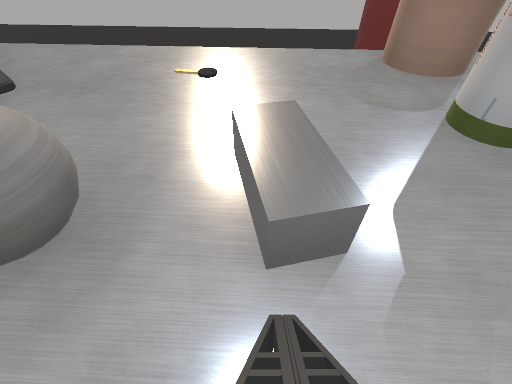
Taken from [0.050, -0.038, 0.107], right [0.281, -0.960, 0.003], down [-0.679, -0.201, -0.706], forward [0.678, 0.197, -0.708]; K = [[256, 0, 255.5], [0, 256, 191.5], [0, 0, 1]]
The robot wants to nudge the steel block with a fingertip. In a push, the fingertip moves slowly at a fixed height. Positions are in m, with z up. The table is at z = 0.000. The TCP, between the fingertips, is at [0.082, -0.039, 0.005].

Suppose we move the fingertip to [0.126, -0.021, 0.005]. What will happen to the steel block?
It slides, and turns clockwise by about 10° (seen from above).
